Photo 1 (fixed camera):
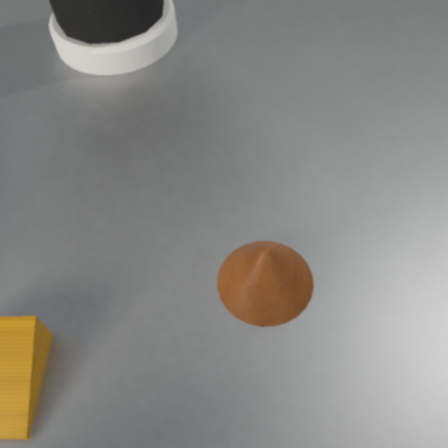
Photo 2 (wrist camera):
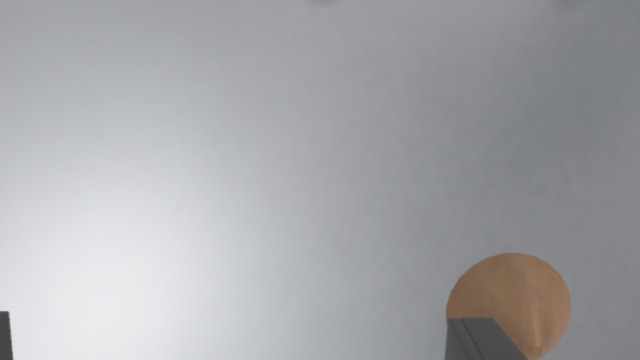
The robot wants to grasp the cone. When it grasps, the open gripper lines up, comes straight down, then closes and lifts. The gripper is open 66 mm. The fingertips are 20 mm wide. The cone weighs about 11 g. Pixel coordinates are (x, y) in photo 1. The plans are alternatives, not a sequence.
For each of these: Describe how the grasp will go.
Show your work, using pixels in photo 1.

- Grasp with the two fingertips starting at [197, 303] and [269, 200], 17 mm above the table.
Way in: clear.
The fingers overlap it by 6 mm from their tips.
They meet a corner or a slope.
That's too steep for friction to hold.
Answer: It slips out as the fingers close.

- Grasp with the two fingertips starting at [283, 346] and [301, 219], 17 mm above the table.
Way in: clear.
The fingers overlap it by 10 mm from their tips.
They meet a corner or a slope.
That's too steep for friction to hold.
Answer: It slips out of the fingers as they lift.
